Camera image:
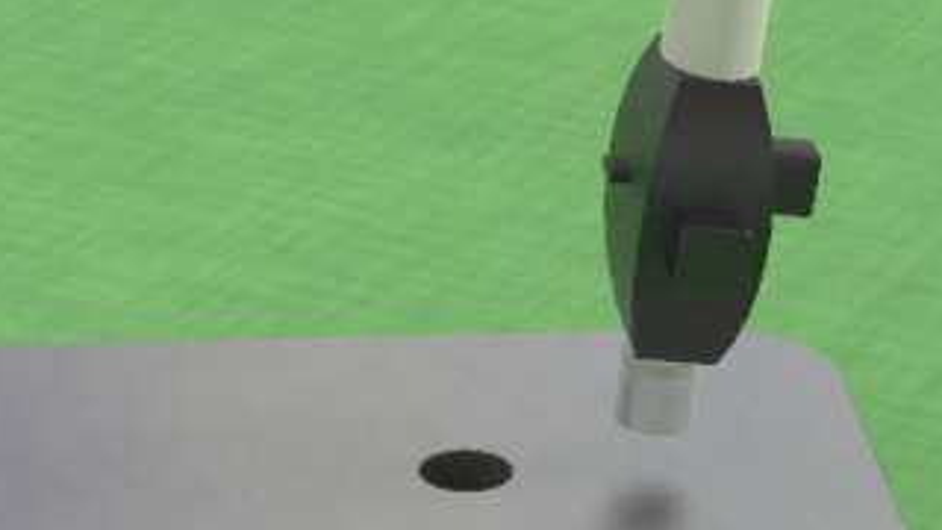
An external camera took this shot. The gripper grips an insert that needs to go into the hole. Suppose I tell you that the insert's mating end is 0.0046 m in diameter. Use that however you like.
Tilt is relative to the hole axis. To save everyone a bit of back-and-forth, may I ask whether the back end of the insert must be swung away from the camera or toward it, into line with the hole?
Toward

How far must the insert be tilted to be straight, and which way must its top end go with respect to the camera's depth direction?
3 degrees, top end toward the camera

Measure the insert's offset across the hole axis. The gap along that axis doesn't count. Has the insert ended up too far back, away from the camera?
Yes

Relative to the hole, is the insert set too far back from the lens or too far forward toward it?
Too far back from the lens, 1 mm.

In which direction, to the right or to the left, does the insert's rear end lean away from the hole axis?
Right

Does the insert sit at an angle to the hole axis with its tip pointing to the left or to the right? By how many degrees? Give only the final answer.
Left, 7 degrees

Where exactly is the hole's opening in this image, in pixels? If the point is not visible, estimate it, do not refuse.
[465, 470]

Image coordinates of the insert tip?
[650, 420]

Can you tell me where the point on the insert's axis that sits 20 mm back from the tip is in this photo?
[705, 86]

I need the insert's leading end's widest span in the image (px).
79 px

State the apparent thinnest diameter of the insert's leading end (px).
30 px

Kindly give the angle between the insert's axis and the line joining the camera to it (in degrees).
68 degrees

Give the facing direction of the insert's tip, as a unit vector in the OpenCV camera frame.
[-0.14, 0.90, 0.42]

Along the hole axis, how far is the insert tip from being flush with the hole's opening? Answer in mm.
3 mm

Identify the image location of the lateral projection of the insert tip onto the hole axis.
[466, 426]

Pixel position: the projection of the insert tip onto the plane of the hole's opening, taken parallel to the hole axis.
[648, 464]
